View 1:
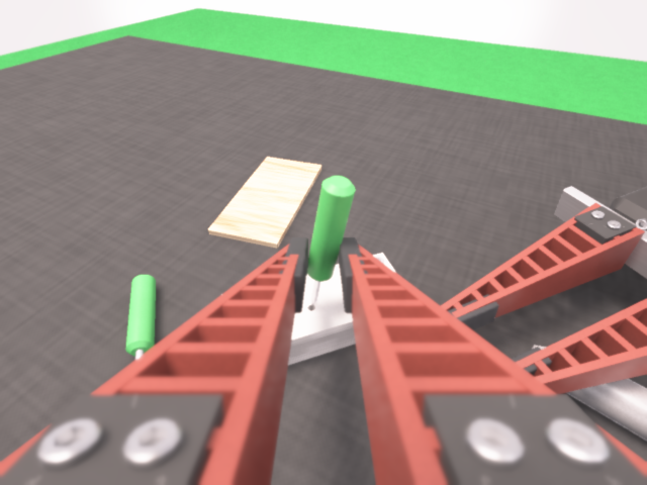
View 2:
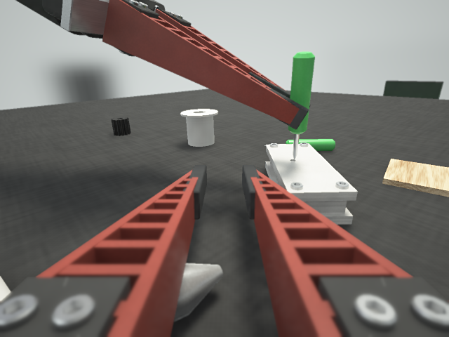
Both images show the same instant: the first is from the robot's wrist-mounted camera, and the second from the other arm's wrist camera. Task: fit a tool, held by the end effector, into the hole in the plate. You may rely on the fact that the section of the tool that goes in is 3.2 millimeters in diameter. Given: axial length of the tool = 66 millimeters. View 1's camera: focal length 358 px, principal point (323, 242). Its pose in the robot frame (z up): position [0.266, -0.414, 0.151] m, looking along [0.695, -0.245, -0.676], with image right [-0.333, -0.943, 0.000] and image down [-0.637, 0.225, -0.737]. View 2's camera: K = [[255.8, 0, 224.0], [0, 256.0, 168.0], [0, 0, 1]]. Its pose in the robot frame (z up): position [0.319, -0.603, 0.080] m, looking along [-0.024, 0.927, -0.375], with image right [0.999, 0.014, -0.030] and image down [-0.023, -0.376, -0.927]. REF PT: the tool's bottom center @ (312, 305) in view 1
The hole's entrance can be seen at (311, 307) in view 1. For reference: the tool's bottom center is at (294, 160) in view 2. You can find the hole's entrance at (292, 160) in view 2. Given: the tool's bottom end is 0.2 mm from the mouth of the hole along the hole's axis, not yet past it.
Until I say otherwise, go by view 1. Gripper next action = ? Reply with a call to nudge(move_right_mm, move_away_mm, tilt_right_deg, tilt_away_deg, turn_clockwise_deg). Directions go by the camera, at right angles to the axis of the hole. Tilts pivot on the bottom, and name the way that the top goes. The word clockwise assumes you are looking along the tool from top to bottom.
nudge(-0.4, -1.0, -9, -1, 0)
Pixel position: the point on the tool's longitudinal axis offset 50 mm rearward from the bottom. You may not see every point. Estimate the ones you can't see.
(331, 218)
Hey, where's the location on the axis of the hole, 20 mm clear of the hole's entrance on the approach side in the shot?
(310, 278)
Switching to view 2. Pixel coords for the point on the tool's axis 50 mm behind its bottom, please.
(301, 83)
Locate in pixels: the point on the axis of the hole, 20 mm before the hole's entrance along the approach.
(295, 130)
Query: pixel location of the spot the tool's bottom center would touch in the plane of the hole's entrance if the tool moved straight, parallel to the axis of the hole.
(294, 160)
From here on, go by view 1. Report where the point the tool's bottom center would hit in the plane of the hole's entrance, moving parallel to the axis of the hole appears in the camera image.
(312, 306)
